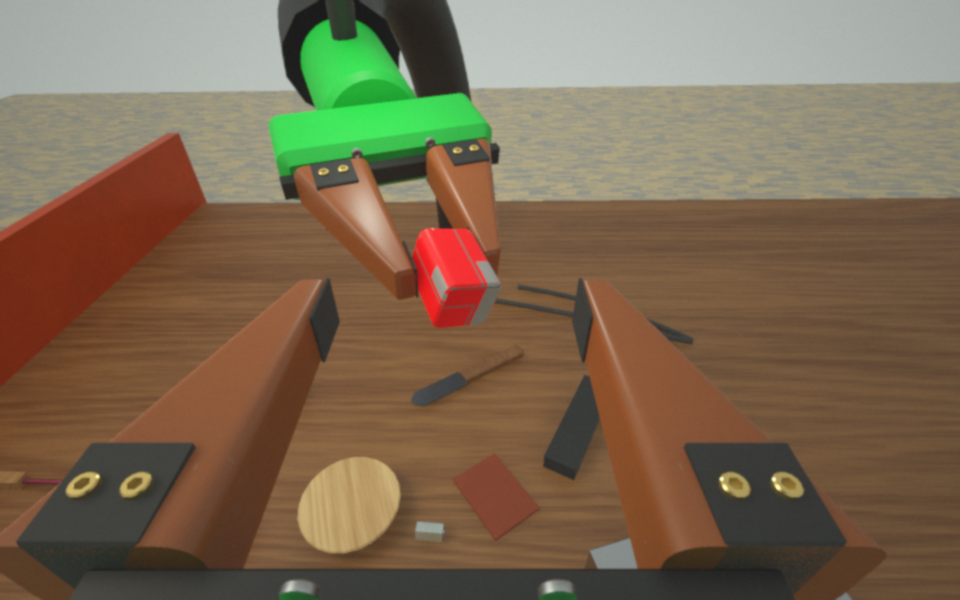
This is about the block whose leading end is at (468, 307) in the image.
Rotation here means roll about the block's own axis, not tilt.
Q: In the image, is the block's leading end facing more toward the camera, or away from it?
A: toward

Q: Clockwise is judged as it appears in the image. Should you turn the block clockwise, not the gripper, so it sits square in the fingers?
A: no

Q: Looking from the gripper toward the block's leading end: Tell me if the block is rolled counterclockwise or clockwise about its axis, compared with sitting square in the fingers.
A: counterclockwise
